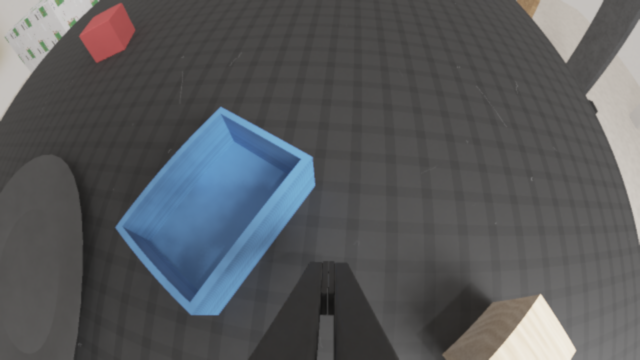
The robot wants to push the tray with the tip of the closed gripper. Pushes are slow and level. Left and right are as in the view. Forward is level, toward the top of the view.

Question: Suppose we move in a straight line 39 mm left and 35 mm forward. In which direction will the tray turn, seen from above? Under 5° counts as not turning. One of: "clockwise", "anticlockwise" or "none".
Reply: anticlockwise
